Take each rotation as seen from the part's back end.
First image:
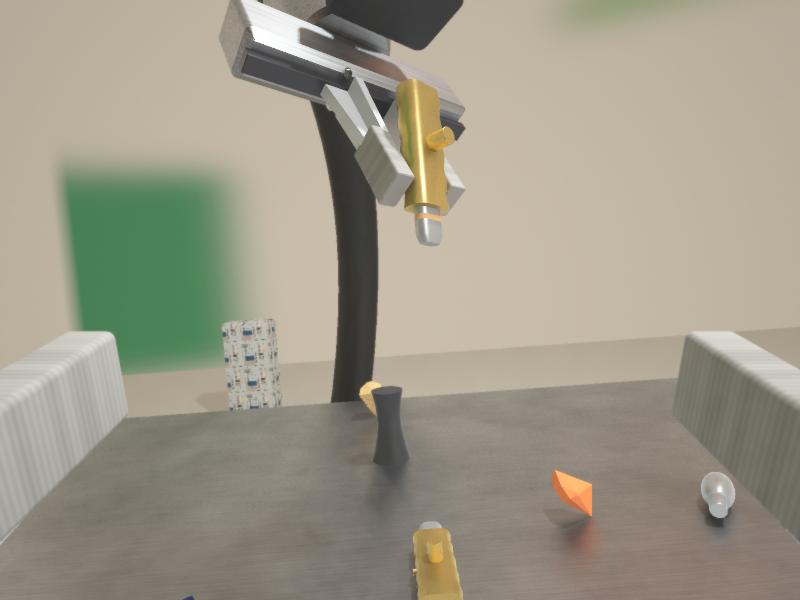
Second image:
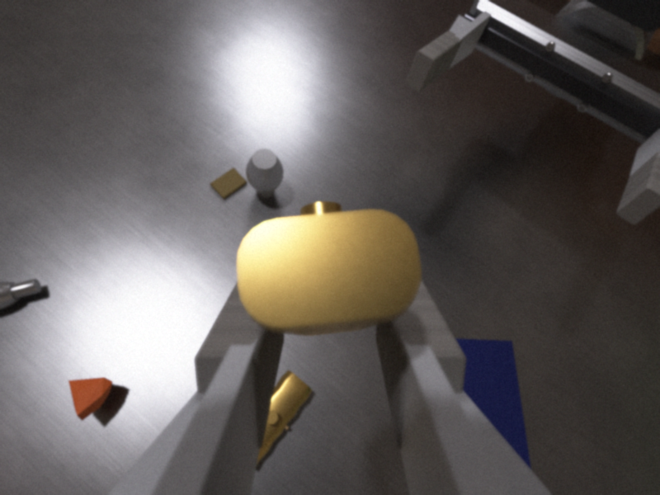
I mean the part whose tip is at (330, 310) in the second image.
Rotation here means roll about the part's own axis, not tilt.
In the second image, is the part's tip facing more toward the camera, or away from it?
Away
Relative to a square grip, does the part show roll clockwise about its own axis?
No
